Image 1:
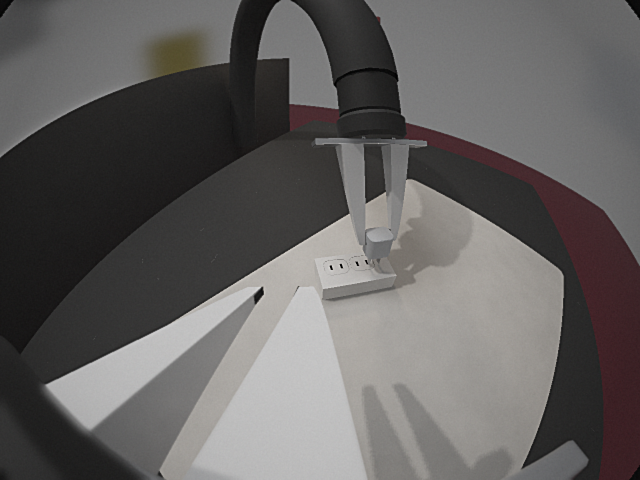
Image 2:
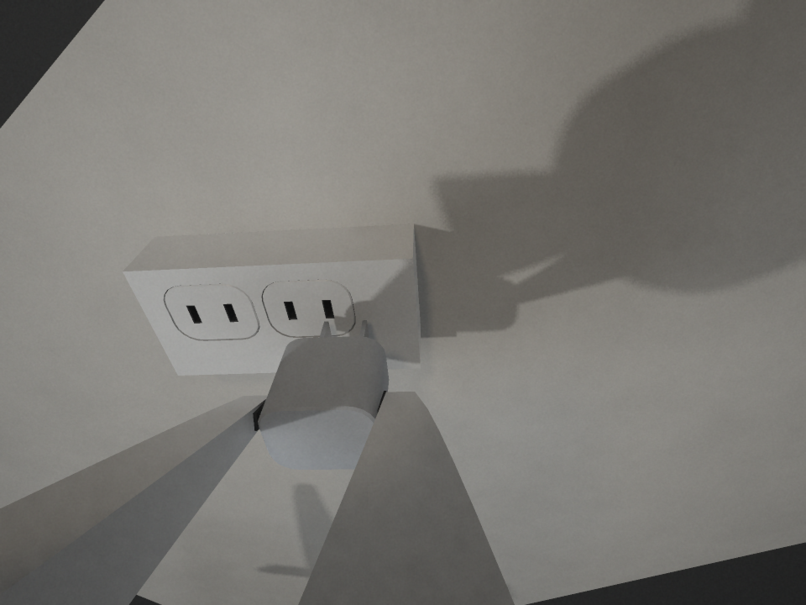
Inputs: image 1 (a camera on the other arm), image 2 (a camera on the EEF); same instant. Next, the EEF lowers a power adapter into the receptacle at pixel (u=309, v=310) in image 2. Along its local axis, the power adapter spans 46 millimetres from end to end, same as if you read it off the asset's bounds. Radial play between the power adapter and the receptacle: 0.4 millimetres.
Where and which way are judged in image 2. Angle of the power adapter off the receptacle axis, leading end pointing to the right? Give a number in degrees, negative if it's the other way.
1
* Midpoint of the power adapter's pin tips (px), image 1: (373, 262)
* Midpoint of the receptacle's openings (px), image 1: (362, 262)
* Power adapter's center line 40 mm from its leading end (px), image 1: (378, 237)
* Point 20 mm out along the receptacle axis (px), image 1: (364, 251)
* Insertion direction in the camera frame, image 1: [-0.03, 0.73, 0.68]
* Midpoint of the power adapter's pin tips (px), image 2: (347, 327)
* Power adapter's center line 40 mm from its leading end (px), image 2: (325, 422)
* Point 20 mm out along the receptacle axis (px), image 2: (296, 351)
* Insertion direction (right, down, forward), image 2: [0.03, -0.62, 0.79]
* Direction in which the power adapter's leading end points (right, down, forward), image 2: [0.04, -0.59, 0.81]
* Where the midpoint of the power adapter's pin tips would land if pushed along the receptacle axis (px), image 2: (348, 321)
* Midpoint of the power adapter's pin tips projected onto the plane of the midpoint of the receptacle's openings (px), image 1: (372, 264)

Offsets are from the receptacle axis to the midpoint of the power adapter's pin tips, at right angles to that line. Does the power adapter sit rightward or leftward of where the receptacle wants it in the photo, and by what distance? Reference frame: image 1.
Rightward, 13.3 mm

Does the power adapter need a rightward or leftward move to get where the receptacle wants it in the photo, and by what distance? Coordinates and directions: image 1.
Leftward, 13.3 mm
